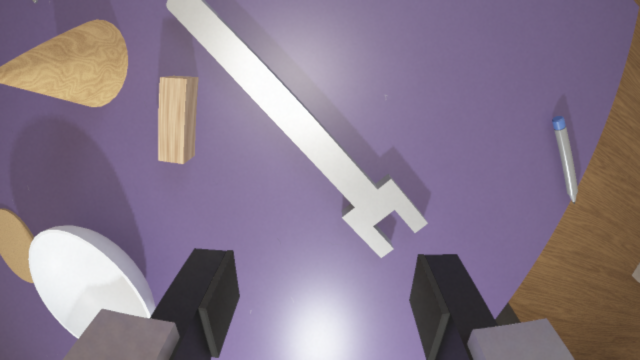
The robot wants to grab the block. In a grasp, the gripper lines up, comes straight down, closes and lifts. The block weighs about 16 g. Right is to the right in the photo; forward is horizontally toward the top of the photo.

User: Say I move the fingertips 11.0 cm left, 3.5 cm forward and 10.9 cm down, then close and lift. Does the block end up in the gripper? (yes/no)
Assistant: no
